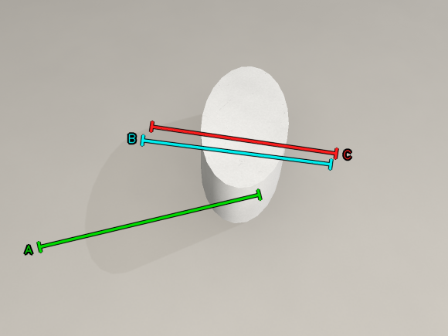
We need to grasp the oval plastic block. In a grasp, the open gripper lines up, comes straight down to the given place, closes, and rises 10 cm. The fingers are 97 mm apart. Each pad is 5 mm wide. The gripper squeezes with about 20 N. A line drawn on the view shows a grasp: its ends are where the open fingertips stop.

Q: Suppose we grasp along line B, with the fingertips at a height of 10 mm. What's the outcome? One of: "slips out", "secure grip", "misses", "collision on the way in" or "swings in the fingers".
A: secure grip
